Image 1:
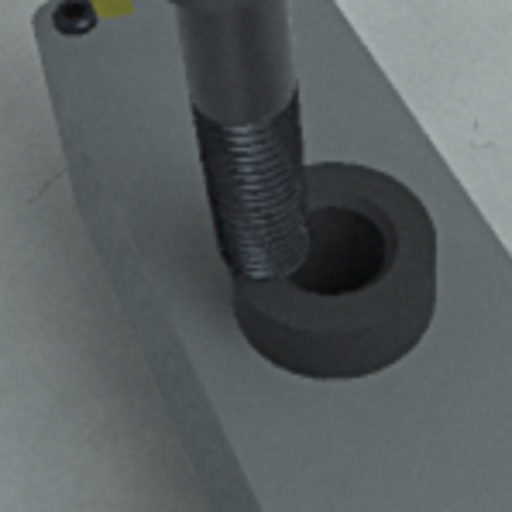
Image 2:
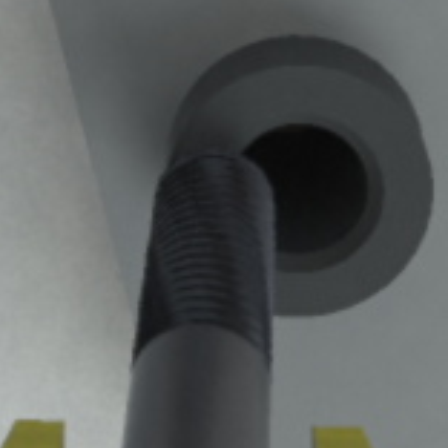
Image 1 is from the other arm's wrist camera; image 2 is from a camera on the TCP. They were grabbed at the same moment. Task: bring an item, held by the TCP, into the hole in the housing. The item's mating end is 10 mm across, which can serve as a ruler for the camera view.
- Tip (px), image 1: (264, 242)
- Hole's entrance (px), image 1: (331, 243)
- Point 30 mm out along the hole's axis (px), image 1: (319, 43)
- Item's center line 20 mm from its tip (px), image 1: (249, 133)
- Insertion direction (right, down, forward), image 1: [0.06, 0.69, 0.72]
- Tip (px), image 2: (214, 200)
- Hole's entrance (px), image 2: (299, 194)
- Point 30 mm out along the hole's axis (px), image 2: (313, 346)
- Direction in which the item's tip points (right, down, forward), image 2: [0.04, -0.45, 0.89]
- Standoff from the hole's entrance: 2 mm
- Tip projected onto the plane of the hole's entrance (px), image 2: (214, 192)
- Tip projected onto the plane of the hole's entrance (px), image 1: (265, 254)
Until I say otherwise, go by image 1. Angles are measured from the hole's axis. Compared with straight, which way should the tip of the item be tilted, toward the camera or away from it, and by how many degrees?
Toward the camera, 7°
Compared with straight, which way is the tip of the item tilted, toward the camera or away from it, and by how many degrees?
Away from the camera, 7°
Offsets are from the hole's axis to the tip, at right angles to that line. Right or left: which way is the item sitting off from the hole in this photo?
left
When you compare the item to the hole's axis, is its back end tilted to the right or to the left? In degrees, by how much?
1 deg left
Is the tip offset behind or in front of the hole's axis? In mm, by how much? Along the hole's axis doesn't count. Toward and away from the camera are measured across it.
1 mm in front
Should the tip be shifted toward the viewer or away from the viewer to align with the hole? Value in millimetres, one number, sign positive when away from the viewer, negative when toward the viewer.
1
